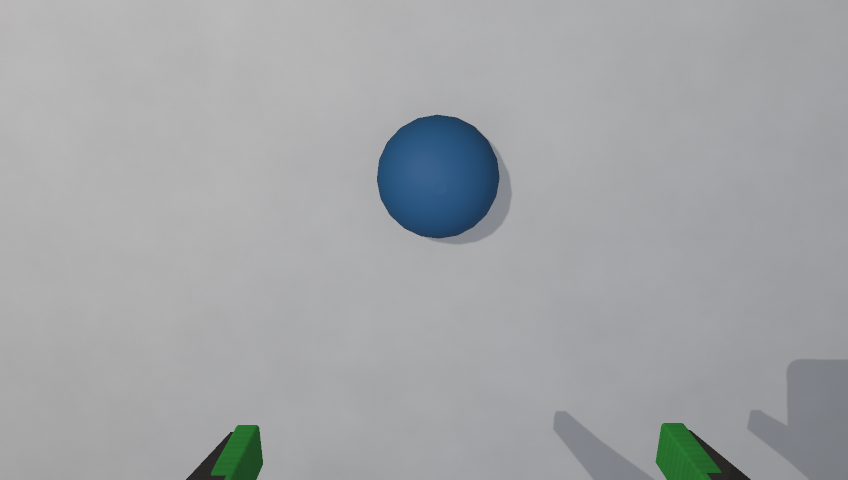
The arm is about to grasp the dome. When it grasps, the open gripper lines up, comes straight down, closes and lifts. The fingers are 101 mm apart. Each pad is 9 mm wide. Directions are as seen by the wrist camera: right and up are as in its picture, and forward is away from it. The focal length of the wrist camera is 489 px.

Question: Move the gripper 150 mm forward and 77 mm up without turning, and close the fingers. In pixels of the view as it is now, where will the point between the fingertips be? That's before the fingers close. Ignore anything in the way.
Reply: (439, 195)

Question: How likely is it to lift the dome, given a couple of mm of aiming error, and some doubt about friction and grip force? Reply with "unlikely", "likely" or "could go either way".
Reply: could go either way
